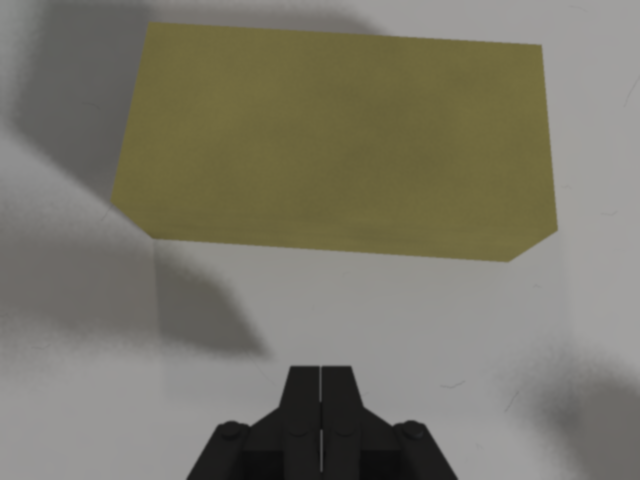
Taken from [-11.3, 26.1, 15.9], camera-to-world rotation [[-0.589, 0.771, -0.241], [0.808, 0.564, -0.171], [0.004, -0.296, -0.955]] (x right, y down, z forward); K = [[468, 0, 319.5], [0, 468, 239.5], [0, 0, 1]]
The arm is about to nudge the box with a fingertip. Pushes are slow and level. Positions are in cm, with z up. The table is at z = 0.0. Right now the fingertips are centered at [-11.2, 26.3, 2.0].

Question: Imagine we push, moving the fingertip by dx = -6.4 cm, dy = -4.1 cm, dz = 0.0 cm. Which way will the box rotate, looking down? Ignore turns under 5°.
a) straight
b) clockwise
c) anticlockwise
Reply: a
